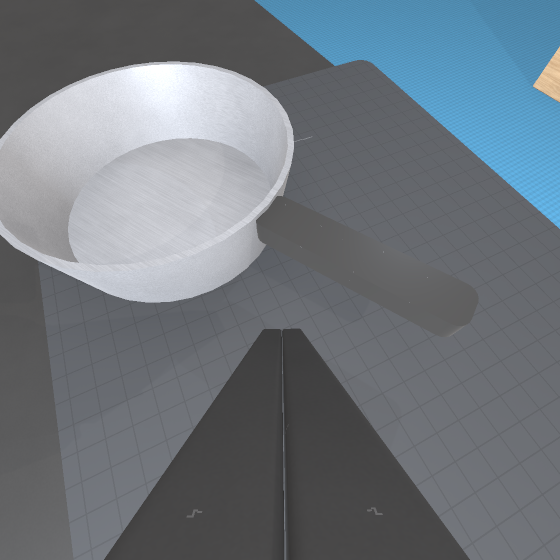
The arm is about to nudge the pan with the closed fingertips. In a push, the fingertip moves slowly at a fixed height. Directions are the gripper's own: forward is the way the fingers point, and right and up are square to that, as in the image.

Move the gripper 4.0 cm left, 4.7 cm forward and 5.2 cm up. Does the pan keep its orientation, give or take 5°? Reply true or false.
true
